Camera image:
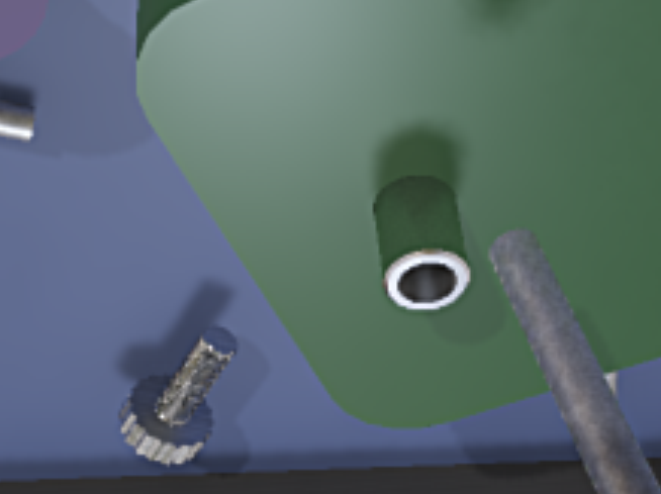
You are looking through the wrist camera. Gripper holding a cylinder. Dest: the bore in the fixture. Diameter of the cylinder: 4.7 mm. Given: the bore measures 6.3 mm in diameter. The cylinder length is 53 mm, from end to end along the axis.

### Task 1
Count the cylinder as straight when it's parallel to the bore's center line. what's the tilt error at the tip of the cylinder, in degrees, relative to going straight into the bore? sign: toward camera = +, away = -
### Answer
+3°

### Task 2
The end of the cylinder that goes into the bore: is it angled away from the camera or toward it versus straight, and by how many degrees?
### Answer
Toward the camera, 3°

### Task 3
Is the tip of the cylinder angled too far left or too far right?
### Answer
Too far left

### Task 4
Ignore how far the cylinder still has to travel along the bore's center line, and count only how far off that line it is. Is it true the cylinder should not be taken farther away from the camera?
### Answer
No

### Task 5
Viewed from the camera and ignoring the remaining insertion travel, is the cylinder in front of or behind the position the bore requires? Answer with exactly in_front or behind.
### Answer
in_front

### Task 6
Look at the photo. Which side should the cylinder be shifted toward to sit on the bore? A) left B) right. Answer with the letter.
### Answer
A
